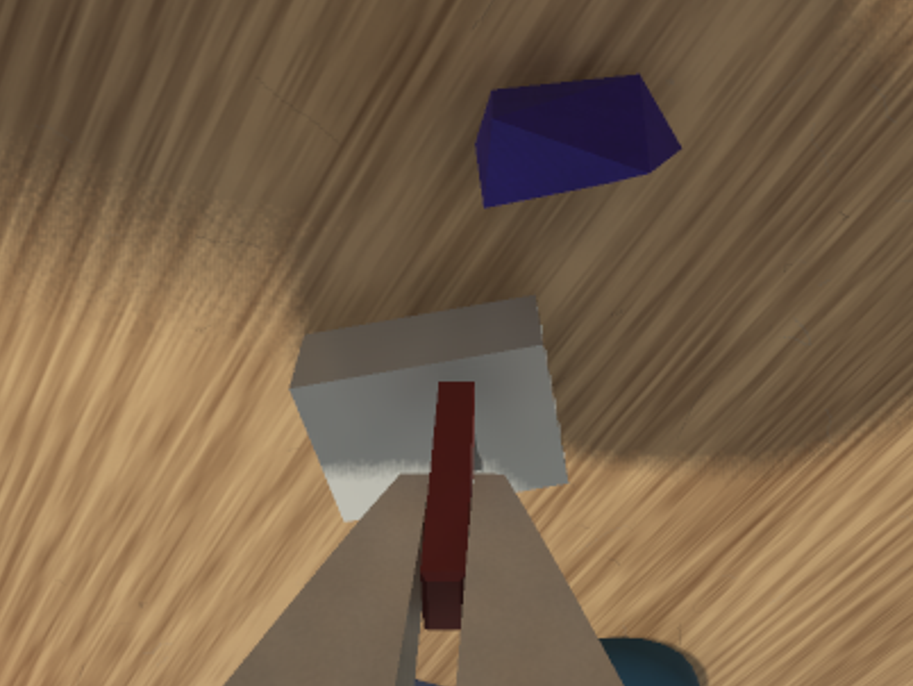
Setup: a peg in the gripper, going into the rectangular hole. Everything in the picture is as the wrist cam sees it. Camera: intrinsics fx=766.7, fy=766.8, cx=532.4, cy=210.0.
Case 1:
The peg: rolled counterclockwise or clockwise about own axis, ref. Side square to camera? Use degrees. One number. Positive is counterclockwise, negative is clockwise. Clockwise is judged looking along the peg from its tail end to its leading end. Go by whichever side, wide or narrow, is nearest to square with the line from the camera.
4

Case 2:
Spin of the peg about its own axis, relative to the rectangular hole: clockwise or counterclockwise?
clockwise

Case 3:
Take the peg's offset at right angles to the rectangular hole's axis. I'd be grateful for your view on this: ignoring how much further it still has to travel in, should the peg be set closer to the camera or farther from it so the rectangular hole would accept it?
farther

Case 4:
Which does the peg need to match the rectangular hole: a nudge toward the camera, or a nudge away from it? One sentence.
It needs a nudge away from the camera.

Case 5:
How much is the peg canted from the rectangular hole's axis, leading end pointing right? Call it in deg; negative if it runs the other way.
2

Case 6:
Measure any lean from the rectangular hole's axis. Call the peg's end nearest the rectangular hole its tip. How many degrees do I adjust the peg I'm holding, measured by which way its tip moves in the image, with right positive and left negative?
-2°

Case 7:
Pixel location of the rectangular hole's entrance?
(459, 451)

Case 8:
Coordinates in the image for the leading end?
(457, 405)

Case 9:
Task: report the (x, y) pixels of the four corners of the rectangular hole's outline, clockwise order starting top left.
(435, 429), (470, 423), (483, 471), (449, 477)

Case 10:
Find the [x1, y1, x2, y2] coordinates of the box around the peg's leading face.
[444, 382, 469, 427]

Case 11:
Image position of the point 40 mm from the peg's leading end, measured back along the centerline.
(444, 605)

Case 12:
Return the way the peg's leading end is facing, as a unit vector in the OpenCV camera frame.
[-0.04, -0.49, 0.87]

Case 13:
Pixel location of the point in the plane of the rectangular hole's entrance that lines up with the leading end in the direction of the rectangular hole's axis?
(457, 385)

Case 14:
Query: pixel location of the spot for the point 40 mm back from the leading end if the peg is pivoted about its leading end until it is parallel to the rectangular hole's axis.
(456, 603)

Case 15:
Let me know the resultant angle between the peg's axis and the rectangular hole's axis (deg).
3°
